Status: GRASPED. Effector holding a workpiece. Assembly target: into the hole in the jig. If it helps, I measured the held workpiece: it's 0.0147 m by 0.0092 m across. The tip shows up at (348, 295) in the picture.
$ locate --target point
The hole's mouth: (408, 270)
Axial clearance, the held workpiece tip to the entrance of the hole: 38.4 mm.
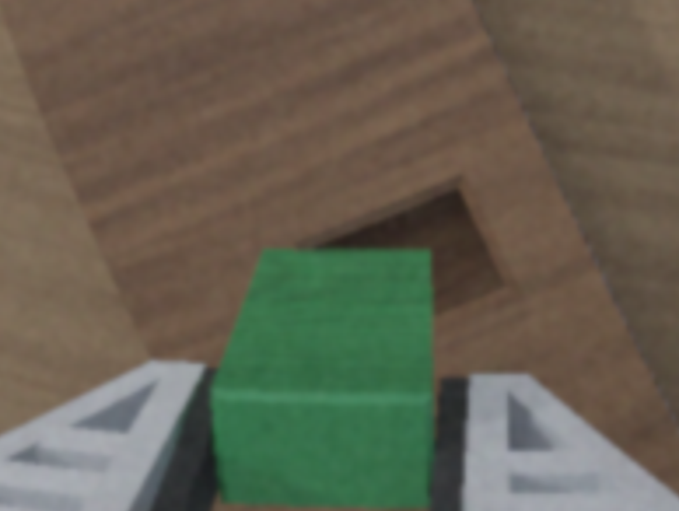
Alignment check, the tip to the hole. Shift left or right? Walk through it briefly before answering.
Tip at (348, 295), hole at (408, 270)
Gap along the axis ≈ 38.4 mm
Pushed straight in, it lands at (386, 222)
Its miss has a component of 21.8 px left
Scale that way ≈ 8.55 px/mm
Offset = 21.8 / 8.55 = 2.5 mm
=> right
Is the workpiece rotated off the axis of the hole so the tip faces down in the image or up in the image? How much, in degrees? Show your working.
Tip at (348, 295)
30 mm back along its center line: (325, 444)
If it were straight, that would be at (298, 392)
The difference has a component of 51.9 px down in the image
At about 13.35 px/mm, that's 51.9 / 13.35 = 3.9 mm
Its tail end leans asin(3.9 / 30) = 7° that way, so its tip points up in the image
=> up, 7°
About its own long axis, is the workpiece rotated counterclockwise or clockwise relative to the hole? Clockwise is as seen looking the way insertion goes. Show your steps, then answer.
Across its tip, its midline runs from (272, 293) to (425, 295)
Matched to the hole, that would run from (280, 321) to (418, 267)
So it's rolled about 24° clockwise
=> clockwise
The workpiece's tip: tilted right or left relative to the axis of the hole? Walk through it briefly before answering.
Tip at (348, 295)
30 mm back along its center line: (325, 444)
If it were straight, that would be at (298, 392)
The difference has a component of 25.3 px right
At about 14.72 px/mm, that's 25.3 / 14.72 = 1.7 mm
Its tail end leans asin(1.7 / 30) = 3° that way, so its tip points left
=> left
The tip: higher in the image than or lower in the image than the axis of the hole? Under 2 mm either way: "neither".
higher
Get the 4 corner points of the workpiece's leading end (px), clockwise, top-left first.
(270, 252), (424, 254), (426, 336), (274, 334)
